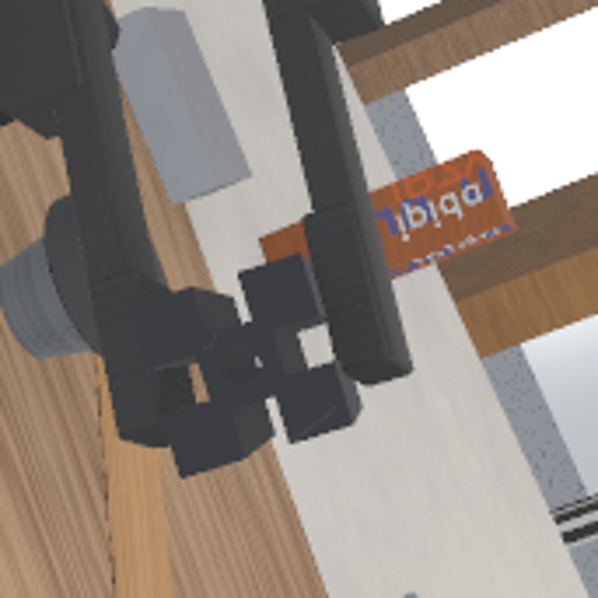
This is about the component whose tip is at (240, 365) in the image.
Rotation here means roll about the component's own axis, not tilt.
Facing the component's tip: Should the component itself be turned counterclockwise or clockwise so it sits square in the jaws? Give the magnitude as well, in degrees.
Clockwise, 1°
